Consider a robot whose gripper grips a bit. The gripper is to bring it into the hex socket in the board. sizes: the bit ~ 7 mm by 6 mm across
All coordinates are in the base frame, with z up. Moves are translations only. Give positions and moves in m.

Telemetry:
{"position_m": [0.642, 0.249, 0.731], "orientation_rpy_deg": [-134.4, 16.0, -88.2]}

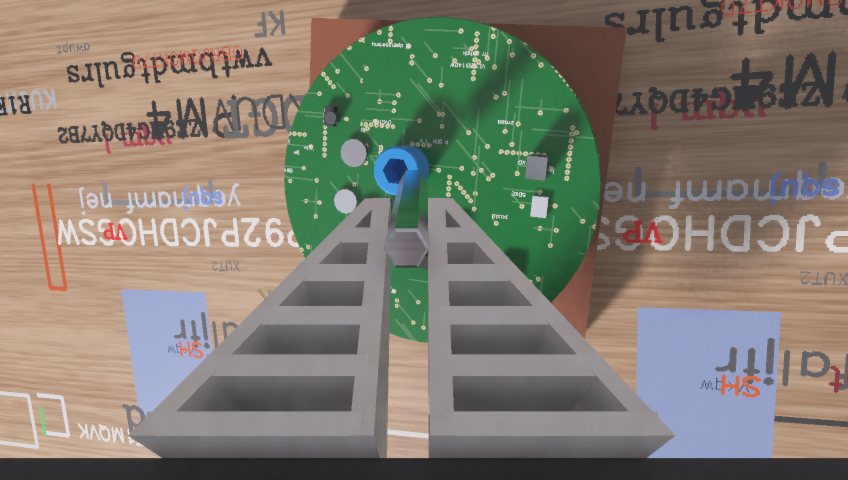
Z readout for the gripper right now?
0.731 m
